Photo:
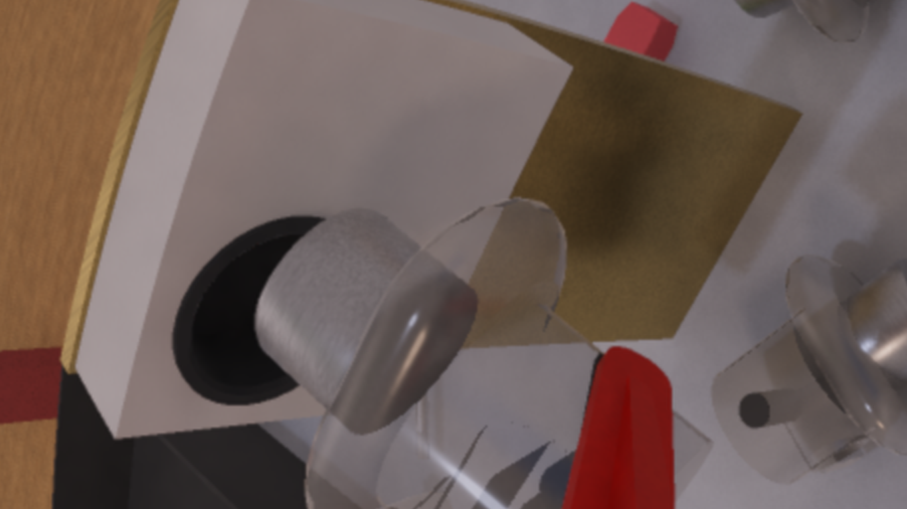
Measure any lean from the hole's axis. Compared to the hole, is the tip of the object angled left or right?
Left.
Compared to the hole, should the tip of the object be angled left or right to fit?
Right.
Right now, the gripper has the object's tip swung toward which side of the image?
Left
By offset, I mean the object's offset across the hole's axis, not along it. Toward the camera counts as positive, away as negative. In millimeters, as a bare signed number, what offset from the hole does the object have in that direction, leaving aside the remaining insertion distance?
14
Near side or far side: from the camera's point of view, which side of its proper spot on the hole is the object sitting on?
Near side
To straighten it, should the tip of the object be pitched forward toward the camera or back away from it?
The tip should be pitched back away from the camera.
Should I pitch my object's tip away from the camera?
Yes.
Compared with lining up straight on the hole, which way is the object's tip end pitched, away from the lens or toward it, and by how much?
Toward the lens, 15.6°
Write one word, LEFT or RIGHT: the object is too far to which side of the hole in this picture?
RIGHT
